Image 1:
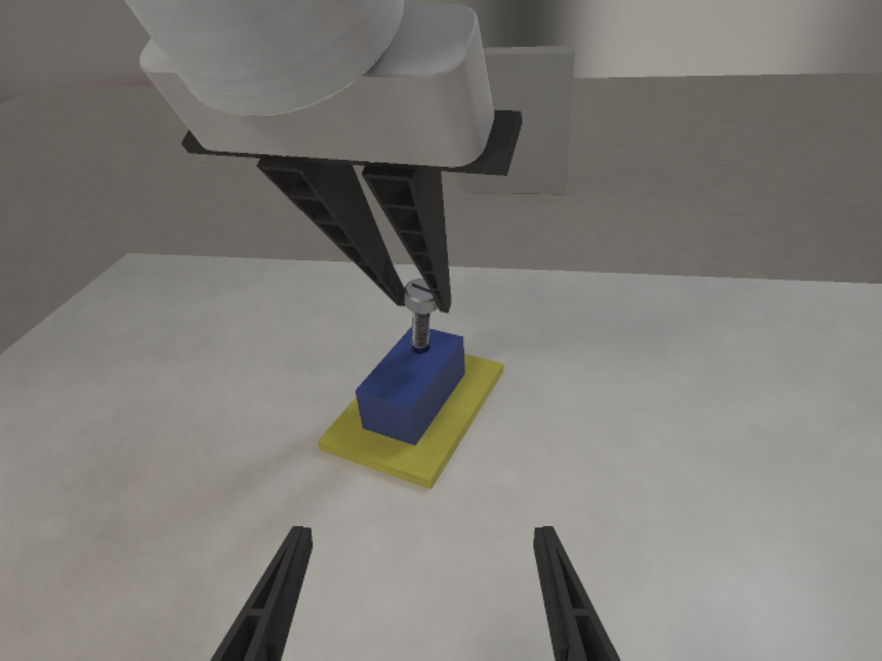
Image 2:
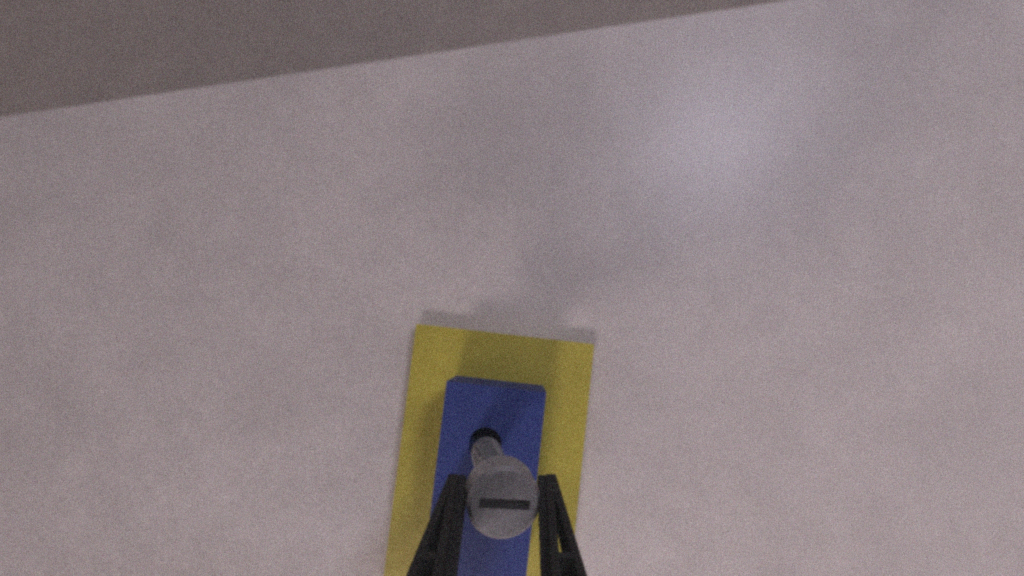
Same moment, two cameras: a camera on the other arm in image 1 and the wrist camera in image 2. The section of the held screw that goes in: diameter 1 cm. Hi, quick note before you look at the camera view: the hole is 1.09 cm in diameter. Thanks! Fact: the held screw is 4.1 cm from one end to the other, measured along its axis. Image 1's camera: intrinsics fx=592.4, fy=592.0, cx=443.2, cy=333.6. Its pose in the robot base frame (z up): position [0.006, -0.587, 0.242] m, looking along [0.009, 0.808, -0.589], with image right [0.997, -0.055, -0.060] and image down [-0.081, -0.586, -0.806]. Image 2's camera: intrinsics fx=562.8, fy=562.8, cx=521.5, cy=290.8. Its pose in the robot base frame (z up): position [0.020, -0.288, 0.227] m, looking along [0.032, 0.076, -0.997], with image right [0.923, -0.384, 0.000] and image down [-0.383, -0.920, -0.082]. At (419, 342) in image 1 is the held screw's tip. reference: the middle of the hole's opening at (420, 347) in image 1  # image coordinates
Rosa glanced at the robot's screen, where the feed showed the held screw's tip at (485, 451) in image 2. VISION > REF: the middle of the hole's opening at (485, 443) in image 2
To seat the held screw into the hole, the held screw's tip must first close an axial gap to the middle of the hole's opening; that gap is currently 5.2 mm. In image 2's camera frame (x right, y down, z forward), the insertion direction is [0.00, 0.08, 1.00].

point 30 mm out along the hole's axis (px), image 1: (416, 304)
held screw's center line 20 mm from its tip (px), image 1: (421, 317)
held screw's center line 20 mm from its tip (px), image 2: (493, 473)
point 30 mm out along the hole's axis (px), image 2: (478, 463)
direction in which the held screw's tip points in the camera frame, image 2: [-0.18, -0.05, 0.98]
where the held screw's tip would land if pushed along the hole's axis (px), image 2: (486, 447)
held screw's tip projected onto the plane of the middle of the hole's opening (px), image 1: (420, 349)
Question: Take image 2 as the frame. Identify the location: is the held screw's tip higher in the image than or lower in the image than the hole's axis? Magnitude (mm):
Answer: 1.3 mm lower
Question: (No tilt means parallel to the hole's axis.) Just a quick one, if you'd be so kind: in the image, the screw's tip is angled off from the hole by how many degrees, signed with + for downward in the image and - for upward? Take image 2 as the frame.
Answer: -7°
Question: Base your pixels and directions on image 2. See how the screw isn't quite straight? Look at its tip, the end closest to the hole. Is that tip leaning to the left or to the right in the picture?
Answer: Left
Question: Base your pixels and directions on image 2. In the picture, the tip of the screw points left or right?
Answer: left
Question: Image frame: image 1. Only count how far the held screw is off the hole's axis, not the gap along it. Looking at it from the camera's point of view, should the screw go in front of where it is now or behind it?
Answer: behind
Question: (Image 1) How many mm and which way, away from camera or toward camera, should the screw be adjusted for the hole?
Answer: 1.5 mm away from the camera.
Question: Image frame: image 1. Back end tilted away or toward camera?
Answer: toward
